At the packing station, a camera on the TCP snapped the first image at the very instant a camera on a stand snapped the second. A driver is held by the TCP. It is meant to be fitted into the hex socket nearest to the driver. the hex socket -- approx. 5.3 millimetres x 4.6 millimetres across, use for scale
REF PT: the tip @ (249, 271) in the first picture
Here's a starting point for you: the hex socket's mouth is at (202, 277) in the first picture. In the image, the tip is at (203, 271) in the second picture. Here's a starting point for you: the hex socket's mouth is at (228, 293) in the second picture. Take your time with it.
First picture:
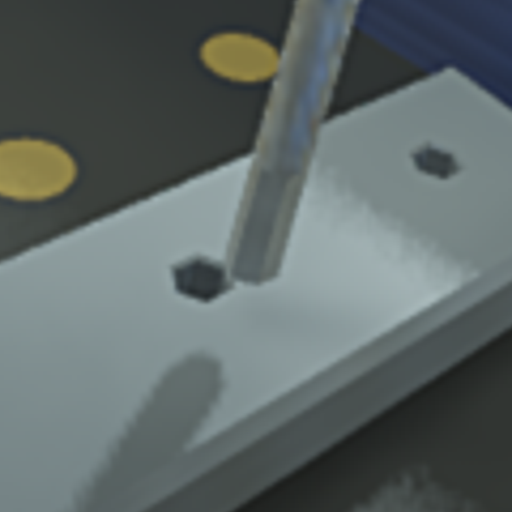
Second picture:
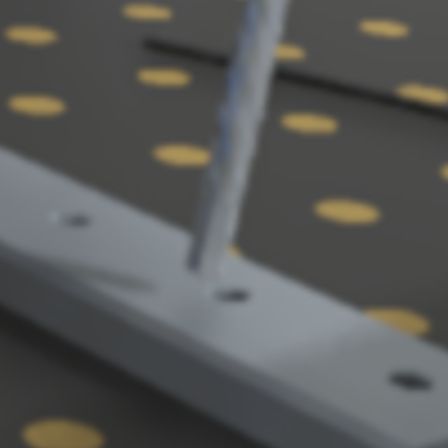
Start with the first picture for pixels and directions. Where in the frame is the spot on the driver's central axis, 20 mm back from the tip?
(314, 47)
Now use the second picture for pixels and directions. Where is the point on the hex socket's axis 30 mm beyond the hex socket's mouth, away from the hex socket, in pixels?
(253, 61)
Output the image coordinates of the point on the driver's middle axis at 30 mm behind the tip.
(256, 42)
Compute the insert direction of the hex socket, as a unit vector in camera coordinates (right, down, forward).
[-0.06, 0.96, 0.28]
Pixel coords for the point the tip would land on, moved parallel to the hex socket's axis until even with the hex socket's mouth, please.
(200, 300)
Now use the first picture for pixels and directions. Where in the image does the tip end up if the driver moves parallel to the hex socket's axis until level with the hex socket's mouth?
(239, 309)
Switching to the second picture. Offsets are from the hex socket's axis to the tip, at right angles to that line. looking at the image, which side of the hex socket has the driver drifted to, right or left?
left
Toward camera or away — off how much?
3 mm toward the camera.
